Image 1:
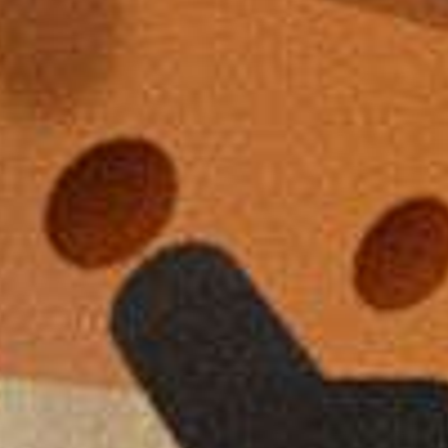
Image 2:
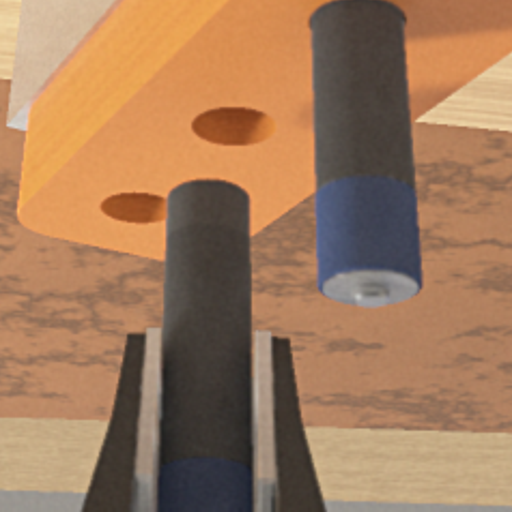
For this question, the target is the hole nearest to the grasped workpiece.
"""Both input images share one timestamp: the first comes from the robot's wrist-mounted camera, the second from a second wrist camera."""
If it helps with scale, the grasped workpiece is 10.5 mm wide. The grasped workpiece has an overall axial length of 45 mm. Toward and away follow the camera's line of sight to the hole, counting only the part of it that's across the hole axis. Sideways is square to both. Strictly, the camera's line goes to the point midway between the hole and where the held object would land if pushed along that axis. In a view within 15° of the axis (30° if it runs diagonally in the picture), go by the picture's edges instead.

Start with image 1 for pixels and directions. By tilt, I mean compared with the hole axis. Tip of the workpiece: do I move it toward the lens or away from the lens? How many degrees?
Toward the lens, 3°
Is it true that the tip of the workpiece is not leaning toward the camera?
Yes
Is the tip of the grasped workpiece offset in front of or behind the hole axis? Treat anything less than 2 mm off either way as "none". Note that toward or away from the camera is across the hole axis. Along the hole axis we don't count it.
behind
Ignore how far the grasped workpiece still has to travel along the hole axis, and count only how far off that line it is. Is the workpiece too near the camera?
No
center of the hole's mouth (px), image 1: (112, 203)
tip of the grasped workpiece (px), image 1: (176, 303)
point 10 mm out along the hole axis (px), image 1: (171, 270)
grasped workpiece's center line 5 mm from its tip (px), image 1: (202, 341)
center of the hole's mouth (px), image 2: (233, 126)
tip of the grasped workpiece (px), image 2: (208, 197)
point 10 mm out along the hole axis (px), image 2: (233, 198)
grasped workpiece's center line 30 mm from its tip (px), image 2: (205, 436)
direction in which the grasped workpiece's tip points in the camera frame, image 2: [0.01, -0.76, 0.65]
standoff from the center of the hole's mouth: 9.8 mm
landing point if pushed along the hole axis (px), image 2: (210, 127)
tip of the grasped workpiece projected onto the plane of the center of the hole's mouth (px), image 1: (118, 237)
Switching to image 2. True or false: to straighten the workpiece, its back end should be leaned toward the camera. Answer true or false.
false
